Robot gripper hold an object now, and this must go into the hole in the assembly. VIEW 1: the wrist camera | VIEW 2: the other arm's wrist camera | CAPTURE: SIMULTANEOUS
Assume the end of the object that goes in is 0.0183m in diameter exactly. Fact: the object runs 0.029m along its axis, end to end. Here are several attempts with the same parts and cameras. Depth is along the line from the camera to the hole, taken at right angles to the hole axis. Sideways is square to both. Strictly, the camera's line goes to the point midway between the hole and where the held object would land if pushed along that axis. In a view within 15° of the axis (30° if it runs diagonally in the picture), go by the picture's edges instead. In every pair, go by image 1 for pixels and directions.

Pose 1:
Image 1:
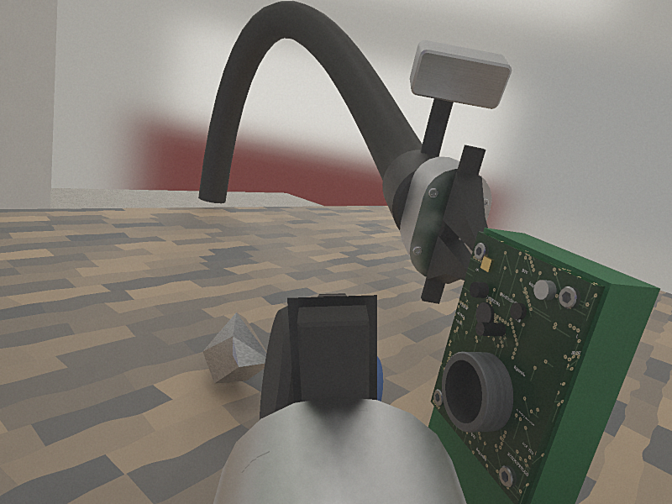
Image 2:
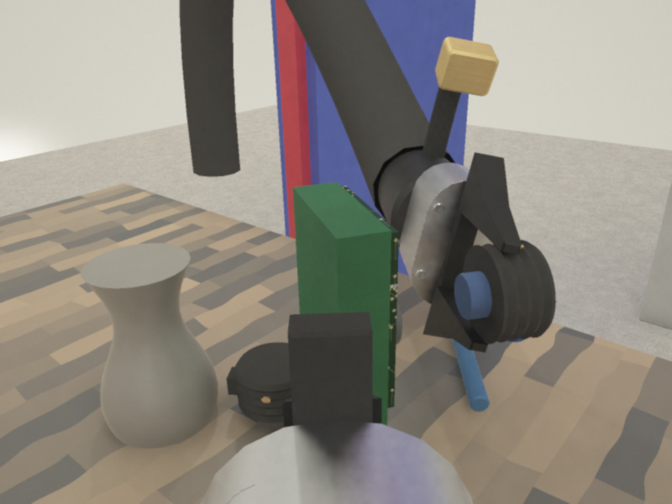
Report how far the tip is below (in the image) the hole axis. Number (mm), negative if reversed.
-1.5
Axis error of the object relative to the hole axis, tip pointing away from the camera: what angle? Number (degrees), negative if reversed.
-6
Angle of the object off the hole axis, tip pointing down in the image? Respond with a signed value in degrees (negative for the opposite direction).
5
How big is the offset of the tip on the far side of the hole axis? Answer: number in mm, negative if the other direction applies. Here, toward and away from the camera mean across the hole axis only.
-0.7
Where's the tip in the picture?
(372, 386)
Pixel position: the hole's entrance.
(462, 391)
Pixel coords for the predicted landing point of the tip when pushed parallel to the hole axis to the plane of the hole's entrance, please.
(463, 385)
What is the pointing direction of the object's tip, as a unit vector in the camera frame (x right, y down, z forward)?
[0.96, 0.15, 0.23]

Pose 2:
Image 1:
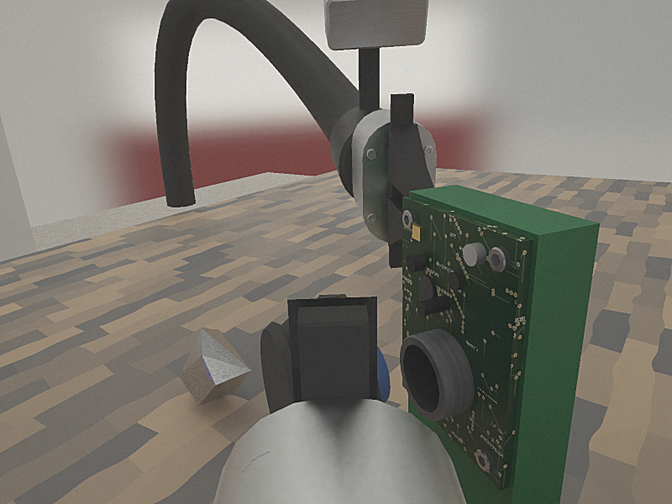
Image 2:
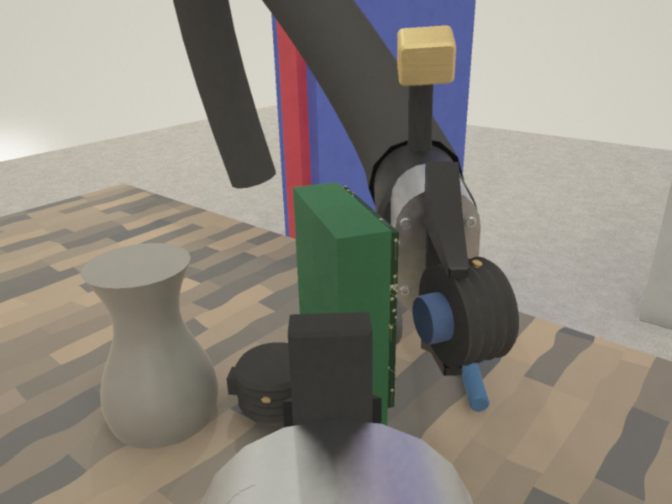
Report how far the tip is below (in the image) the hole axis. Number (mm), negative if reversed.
-5.1
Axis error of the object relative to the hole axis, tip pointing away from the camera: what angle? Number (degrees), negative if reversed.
1
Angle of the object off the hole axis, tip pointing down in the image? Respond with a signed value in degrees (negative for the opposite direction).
1
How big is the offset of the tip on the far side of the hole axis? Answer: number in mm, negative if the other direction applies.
6.7
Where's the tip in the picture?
(375, 371)
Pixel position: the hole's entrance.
(420, 378)
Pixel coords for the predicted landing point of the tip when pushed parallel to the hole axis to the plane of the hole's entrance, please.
(404, 363)
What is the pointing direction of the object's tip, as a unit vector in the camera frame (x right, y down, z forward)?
[0.93, -0.15, 0.35]

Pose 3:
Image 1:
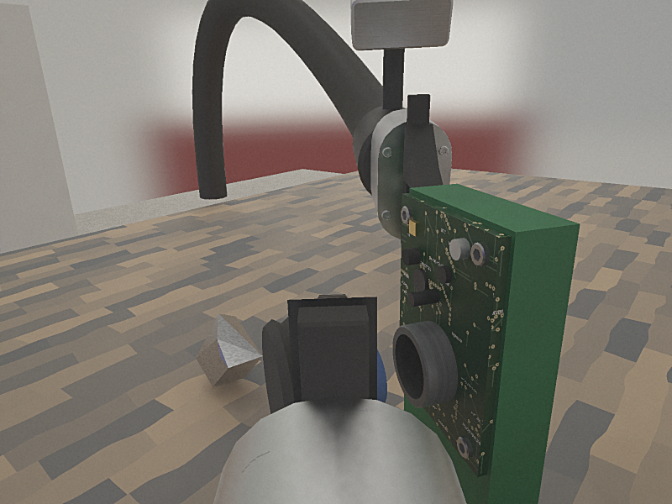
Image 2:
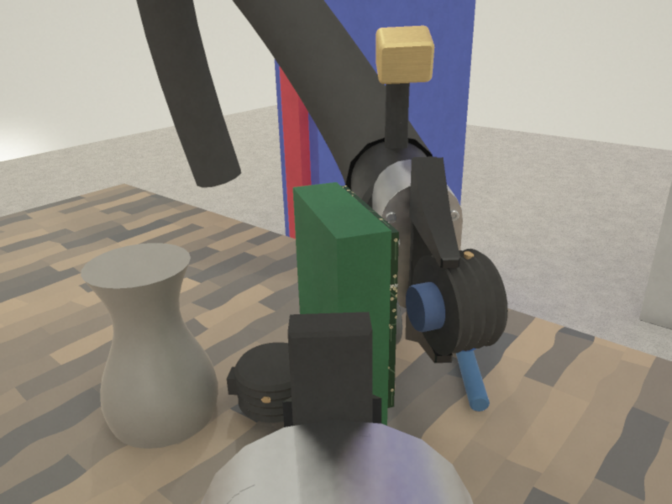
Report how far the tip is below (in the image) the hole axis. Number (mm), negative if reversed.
-0.1
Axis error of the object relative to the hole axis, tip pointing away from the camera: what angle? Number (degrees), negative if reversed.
0
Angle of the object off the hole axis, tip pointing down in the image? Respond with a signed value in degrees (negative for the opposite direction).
0
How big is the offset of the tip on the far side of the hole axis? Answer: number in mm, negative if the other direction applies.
0.0
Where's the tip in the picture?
(375, 373)
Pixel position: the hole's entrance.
(408, 366)
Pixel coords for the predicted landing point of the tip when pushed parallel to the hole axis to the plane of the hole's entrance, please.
(408, 366)
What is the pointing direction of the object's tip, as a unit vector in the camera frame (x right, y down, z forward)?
[0.95, -0.12, 0.28]

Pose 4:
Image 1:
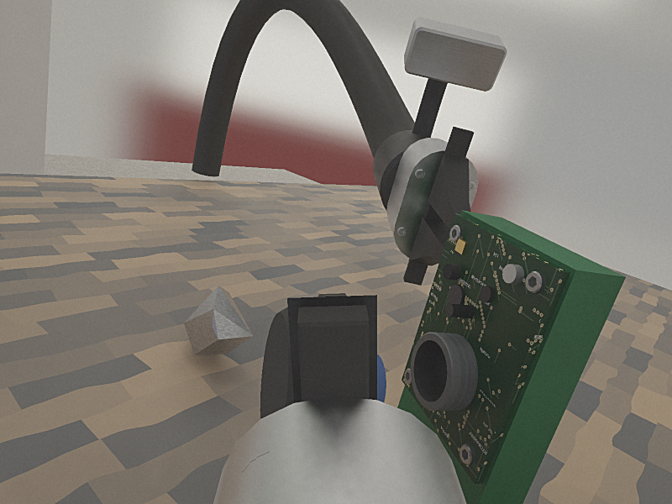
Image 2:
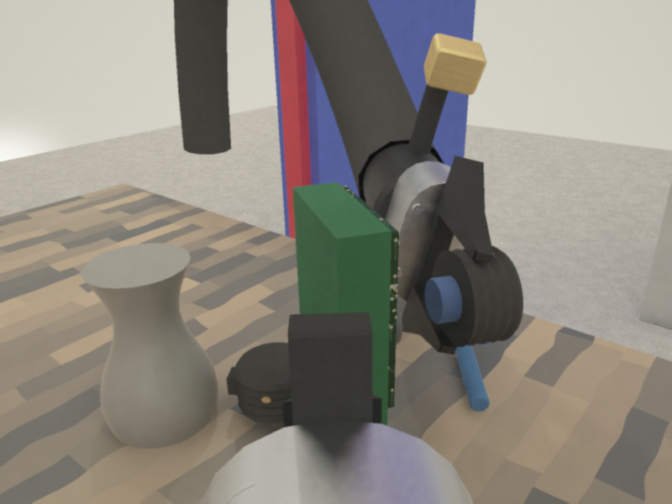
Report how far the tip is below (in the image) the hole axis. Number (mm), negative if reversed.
4.4
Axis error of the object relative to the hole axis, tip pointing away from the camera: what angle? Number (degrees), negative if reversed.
-4
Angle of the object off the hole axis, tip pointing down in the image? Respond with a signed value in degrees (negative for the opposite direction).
1
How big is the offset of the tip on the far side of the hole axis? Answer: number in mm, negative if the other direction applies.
-3.7
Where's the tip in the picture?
(373, 384)
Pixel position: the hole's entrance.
(429, 370)
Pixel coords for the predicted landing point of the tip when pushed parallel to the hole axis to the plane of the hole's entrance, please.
(436, 385)
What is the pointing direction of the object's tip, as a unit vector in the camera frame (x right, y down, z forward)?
[0.95, 0.12, 0.30]
